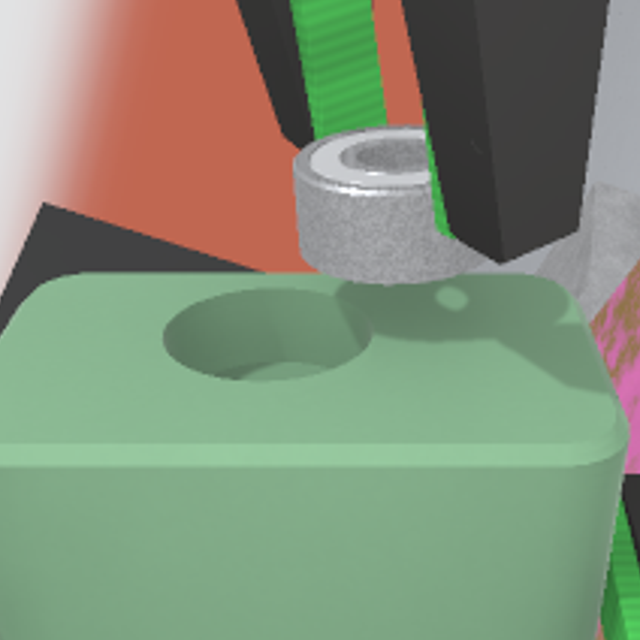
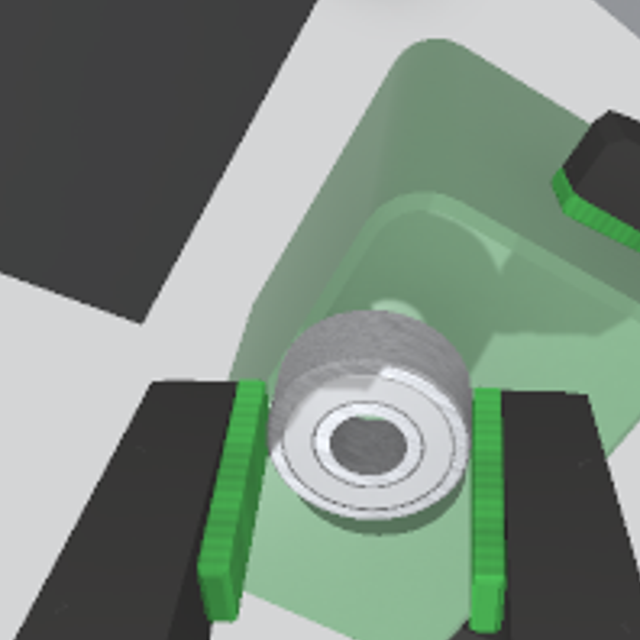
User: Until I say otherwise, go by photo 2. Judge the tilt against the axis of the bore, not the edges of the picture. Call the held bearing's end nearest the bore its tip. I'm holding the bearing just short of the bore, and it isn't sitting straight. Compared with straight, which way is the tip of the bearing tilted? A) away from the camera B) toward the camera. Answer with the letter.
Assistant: B
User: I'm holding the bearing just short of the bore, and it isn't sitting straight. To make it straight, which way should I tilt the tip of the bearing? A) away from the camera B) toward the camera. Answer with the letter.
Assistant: A
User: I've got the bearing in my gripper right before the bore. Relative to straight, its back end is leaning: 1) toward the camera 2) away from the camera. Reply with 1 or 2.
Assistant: 2
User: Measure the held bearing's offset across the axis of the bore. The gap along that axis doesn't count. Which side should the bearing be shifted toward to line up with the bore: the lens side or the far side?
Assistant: the far side
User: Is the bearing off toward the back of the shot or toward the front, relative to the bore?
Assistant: Toward the front
